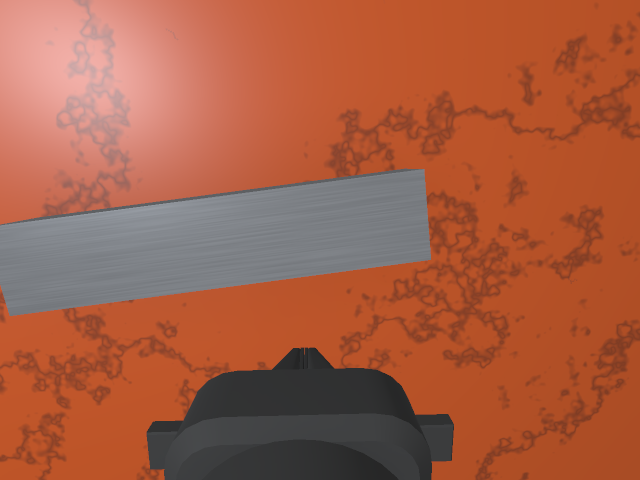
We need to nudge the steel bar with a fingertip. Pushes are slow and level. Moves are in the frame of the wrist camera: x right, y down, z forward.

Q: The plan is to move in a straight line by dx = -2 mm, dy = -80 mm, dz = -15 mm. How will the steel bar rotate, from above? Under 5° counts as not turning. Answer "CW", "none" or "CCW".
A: CCW

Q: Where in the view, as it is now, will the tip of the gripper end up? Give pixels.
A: (298, 170)

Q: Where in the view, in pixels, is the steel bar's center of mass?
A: (221, 237)
